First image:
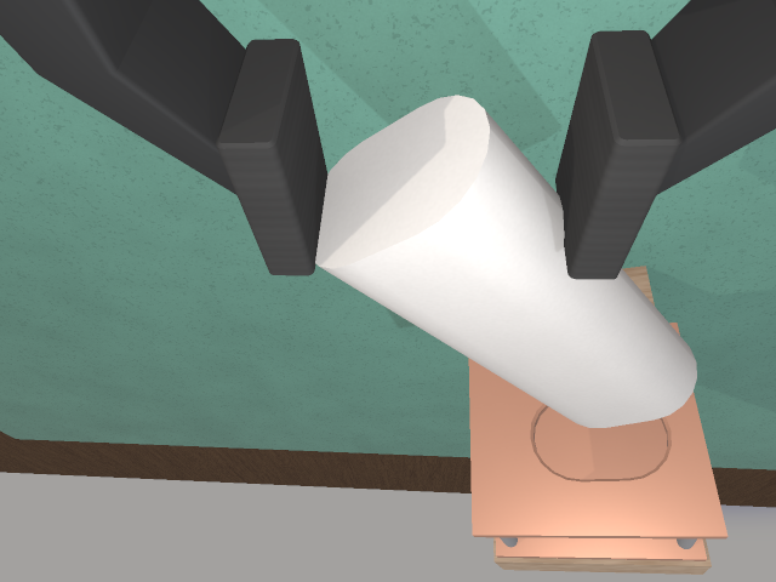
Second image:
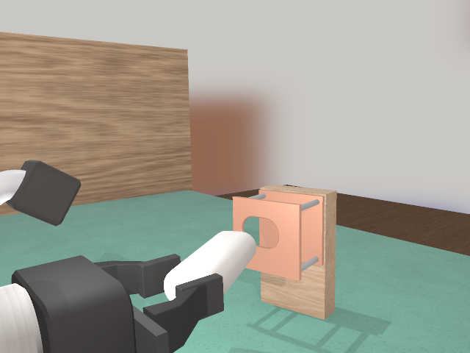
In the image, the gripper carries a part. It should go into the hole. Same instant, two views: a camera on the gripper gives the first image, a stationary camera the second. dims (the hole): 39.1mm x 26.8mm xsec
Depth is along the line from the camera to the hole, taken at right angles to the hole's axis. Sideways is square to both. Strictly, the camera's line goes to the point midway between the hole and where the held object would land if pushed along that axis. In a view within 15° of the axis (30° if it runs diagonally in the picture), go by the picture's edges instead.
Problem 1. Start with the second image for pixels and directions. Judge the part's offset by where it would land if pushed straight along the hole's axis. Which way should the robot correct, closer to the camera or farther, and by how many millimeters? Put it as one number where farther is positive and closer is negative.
-9 mm

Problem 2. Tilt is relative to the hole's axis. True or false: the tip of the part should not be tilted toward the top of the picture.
True

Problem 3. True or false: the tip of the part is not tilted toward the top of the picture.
False

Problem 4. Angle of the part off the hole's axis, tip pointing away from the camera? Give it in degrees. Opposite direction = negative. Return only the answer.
20
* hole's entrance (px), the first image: [598, 433]
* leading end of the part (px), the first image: [620, 377]
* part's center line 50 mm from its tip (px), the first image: [533, 304]
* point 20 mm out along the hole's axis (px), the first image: [596, 411]
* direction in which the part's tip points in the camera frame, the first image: [0.64, 0.41, 0.65]
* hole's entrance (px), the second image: [259, 232]
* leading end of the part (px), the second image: [234, 246]
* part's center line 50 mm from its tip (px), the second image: [216, 264]
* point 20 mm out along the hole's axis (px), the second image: [246, 238]
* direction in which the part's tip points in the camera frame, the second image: [0.27, -0.11, 0.96]
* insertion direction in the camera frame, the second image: [0.60, -0.12, 0.79]
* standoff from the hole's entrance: 27 mm
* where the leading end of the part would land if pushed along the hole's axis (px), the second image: [252, 238]
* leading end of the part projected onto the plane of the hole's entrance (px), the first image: [620, 411]

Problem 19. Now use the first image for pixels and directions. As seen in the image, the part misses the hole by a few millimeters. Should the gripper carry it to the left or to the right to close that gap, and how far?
To the left, 7 mm

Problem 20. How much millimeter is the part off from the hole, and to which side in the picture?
7 mm to the right
